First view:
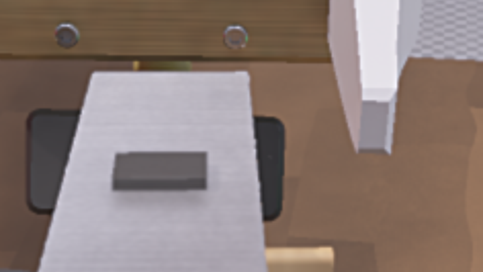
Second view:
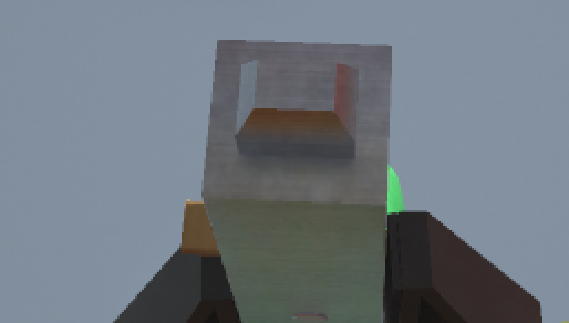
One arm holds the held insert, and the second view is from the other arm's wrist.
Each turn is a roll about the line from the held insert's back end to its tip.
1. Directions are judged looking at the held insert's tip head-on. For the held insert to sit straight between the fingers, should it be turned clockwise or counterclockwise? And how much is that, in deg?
6° counterclockwise
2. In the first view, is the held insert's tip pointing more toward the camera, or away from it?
away
